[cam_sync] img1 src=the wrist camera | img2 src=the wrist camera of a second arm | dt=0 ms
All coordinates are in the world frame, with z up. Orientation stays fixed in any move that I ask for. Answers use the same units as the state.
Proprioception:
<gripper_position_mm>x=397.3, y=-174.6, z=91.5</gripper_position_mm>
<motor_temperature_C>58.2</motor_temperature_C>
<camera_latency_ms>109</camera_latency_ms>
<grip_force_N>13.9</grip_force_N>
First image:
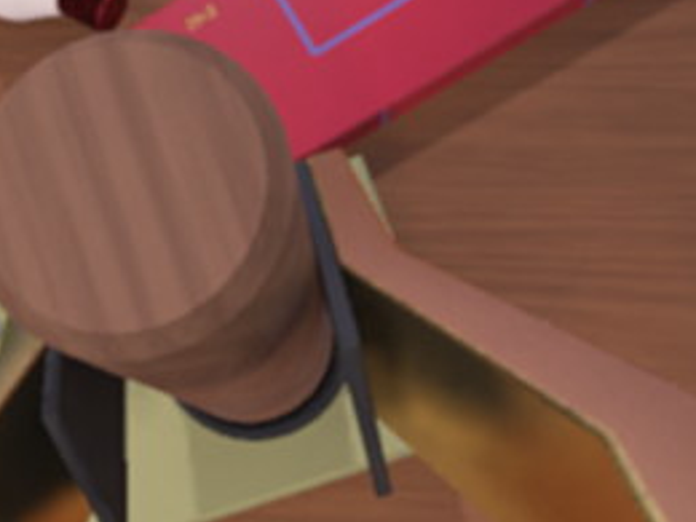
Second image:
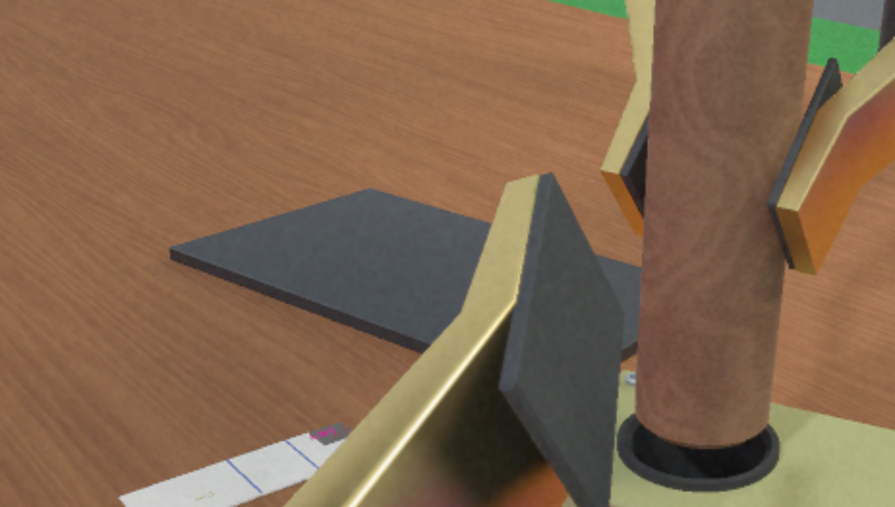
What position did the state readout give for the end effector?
x=397.3, y=-174.6, z=91.5
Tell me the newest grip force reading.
13.9 N
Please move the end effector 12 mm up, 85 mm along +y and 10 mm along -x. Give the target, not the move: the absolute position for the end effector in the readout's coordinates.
x=387.3, y=-89.6, z=103.5
